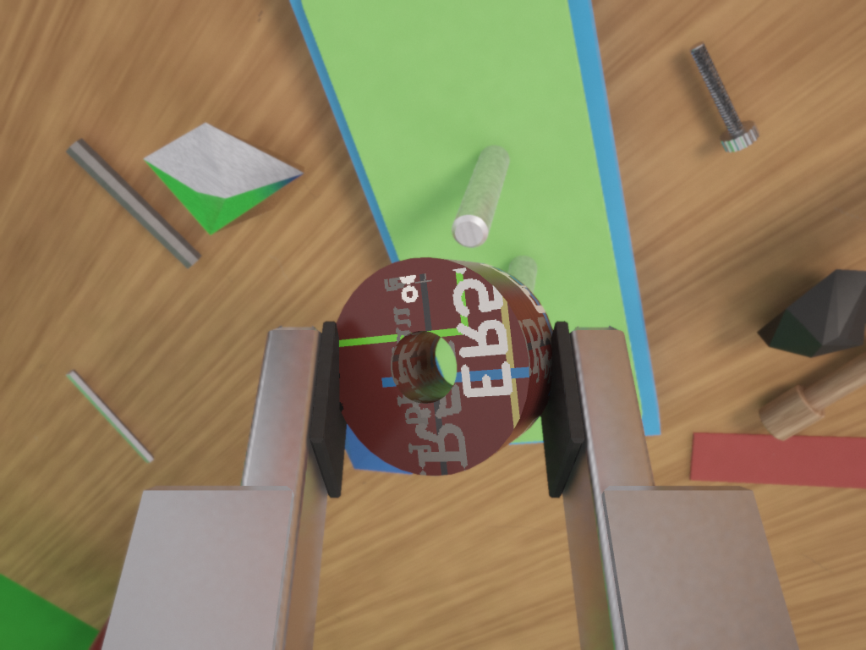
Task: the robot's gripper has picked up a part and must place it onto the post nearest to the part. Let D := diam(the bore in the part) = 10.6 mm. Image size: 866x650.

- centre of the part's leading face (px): (464,356)
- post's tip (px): (468,233)
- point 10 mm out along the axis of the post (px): (461,256)
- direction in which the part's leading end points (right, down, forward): [0.41, -0.05, 0.91]
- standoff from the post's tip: 49 mm
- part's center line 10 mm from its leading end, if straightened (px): (453,397)
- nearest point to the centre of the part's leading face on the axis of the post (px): (422,369)
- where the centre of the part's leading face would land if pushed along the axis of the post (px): (501,220)

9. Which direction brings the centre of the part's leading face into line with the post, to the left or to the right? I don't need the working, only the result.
left

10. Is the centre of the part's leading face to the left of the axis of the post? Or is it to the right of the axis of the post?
right

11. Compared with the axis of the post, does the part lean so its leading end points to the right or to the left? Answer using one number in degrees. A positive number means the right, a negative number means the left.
20

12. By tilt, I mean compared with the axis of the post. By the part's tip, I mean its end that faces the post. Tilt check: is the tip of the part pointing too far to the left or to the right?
right

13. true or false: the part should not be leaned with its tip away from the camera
true

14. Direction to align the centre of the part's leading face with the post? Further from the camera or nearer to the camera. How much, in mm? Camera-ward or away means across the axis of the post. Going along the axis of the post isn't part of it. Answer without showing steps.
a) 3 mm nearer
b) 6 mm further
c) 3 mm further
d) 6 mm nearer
b
